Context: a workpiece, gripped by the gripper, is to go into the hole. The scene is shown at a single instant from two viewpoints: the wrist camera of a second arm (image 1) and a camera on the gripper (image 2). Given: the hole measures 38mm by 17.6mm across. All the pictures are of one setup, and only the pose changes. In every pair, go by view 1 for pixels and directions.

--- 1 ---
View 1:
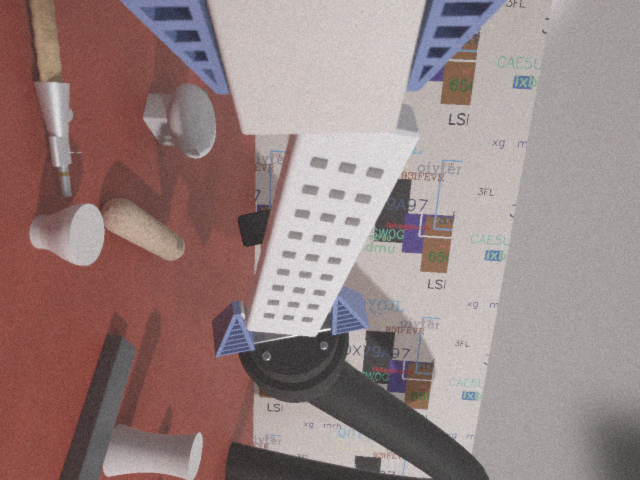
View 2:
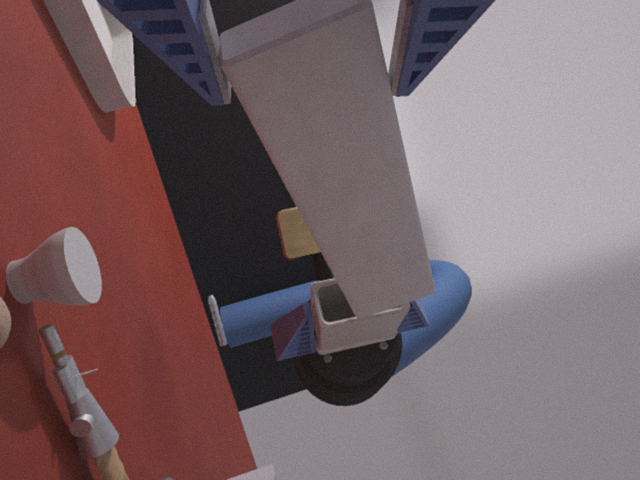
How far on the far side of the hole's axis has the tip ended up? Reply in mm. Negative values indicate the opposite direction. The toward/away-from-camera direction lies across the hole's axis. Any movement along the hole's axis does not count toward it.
4.3
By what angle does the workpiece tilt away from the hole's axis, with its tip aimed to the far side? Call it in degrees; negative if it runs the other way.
17
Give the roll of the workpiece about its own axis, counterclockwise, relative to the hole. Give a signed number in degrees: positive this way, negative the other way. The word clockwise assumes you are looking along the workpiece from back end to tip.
1
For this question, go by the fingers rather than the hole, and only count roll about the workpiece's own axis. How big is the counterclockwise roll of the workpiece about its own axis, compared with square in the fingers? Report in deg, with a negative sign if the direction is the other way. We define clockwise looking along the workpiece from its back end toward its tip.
9
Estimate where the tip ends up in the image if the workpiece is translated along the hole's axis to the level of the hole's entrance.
x=363, y=92

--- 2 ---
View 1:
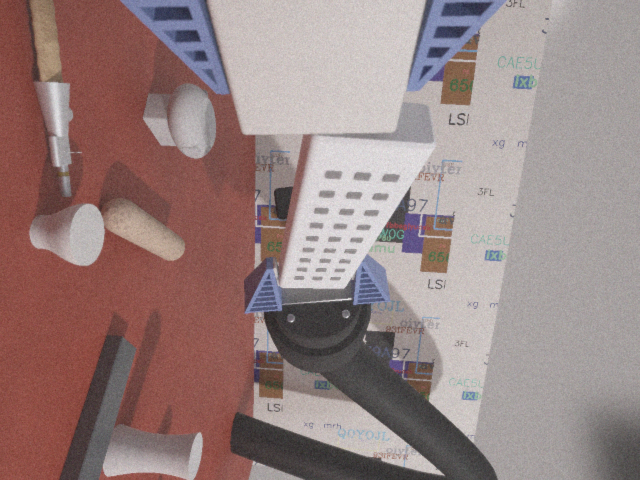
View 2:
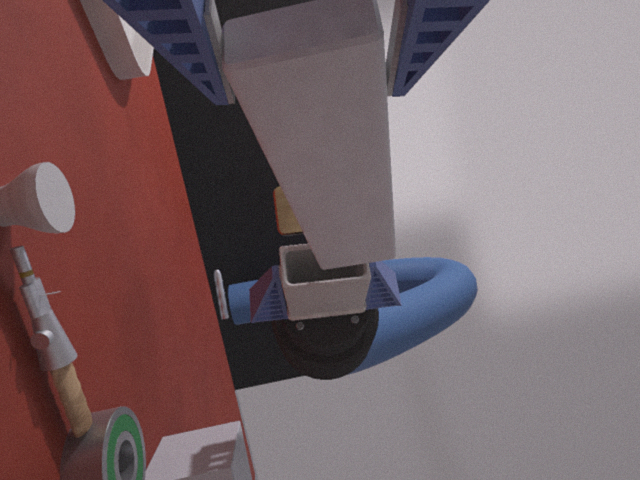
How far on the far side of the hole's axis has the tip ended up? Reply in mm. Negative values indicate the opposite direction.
-2.5
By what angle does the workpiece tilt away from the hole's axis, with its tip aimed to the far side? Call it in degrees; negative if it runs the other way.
1
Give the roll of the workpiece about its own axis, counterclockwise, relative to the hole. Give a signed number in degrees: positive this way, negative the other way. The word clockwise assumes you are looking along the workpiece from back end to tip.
-1
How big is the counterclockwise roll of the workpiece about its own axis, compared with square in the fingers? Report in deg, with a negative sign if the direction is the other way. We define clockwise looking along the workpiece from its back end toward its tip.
3
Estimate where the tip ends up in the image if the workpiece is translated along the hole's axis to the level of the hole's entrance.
x=375, y=112

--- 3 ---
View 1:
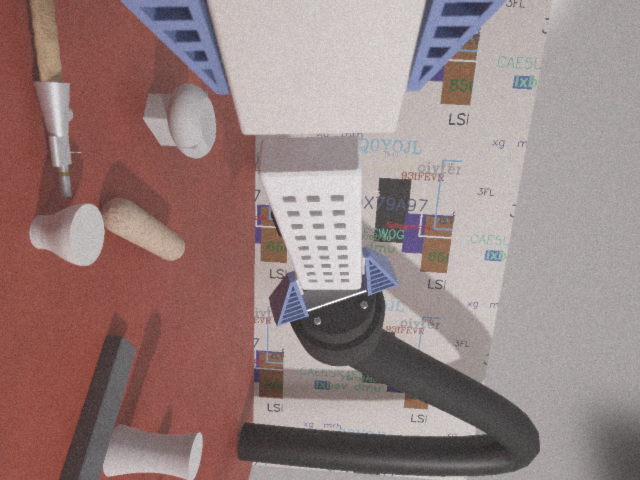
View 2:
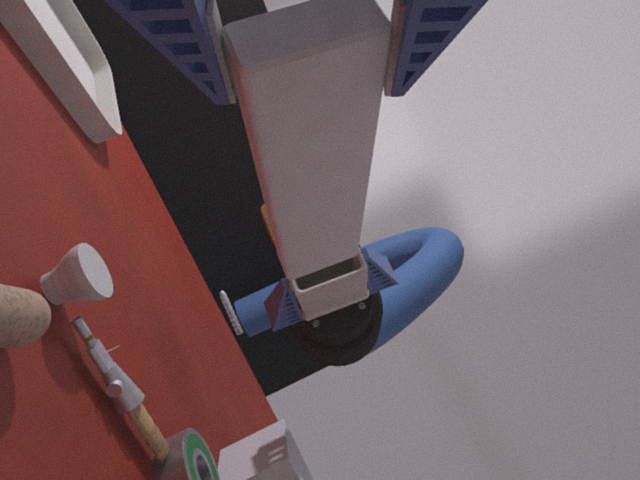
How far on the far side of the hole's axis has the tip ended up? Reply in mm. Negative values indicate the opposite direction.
5.6
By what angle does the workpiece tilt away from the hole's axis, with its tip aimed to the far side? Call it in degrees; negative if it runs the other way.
0
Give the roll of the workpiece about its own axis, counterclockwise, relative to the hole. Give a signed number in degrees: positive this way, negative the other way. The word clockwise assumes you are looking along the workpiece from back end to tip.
2
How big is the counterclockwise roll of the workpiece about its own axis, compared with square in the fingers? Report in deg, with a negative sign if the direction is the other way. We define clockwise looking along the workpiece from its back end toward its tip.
19
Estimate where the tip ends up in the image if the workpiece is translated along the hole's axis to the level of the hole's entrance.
x=306, y=87

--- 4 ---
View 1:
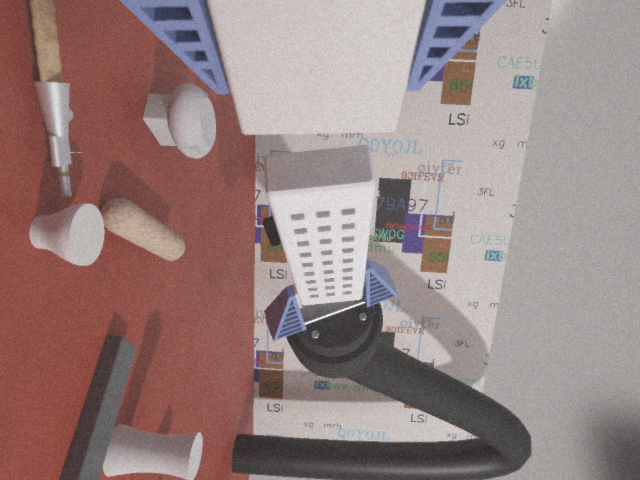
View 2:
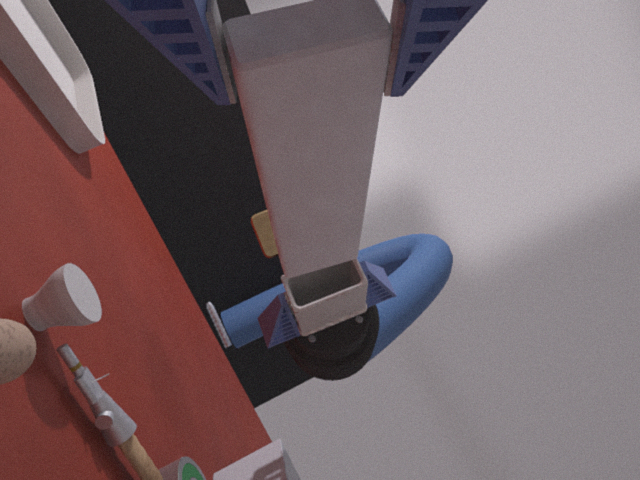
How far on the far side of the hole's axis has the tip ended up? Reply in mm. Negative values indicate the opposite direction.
-4.5
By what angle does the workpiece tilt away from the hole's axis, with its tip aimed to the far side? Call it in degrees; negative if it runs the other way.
0
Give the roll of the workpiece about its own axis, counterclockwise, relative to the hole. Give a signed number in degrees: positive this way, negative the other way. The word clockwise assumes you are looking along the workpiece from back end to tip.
-4
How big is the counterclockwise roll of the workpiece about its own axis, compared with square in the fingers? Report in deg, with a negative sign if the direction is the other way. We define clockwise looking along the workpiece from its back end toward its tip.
15
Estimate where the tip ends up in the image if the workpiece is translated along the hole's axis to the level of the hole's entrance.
x=317, y=114

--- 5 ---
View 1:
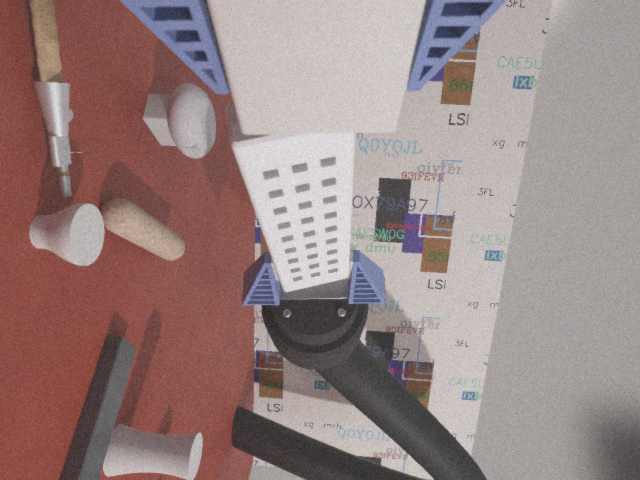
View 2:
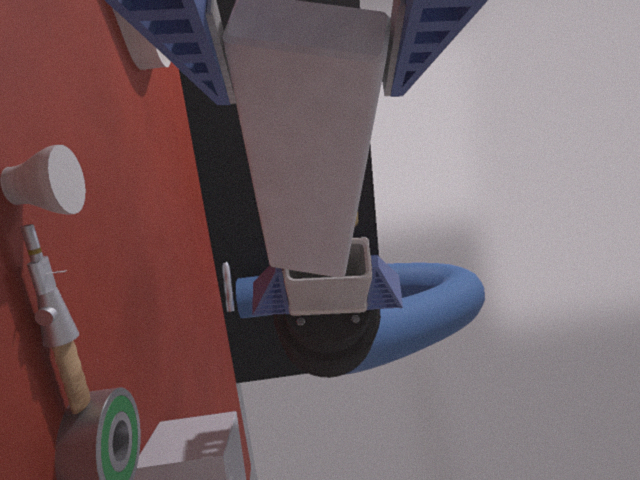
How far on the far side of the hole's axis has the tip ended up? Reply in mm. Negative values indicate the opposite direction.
-0.1
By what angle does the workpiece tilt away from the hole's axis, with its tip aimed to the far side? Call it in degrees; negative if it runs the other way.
1
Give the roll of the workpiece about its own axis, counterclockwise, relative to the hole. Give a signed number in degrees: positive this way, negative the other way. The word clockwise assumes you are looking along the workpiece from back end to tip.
-12
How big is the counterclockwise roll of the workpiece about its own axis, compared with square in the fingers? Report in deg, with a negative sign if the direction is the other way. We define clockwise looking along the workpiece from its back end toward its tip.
-12
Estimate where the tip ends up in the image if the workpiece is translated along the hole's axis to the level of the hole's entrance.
x=288, y=104

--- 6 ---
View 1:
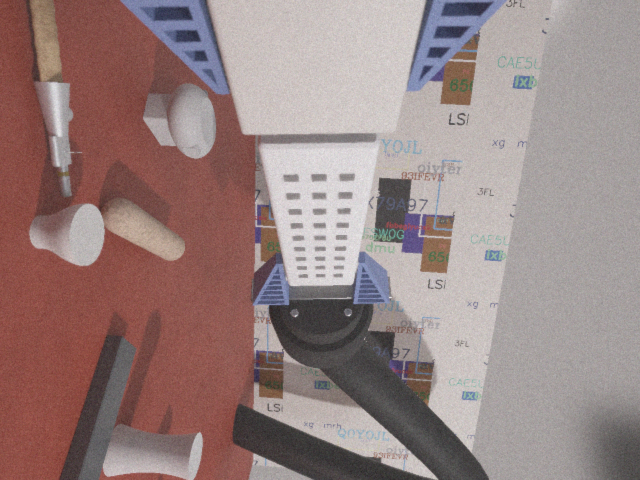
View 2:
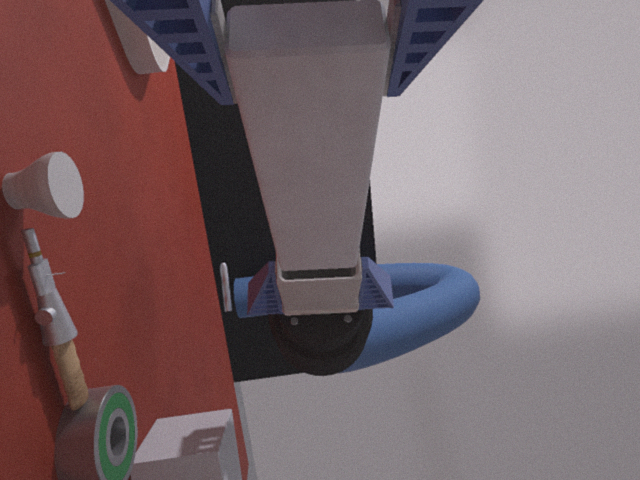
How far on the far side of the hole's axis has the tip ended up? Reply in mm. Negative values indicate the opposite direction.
0.0
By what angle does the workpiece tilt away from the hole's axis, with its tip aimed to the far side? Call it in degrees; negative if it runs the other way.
0
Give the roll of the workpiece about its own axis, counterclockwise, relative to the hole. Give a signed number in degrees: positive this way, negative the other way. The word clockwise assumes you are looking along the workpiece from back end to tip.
0
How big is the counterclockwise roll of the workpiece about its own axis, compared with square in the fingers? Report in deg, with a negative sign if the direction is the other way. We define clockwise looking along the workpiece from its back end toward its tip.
0
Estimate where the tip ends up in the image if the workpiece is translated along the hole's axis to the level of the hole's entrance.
x=318, y=102
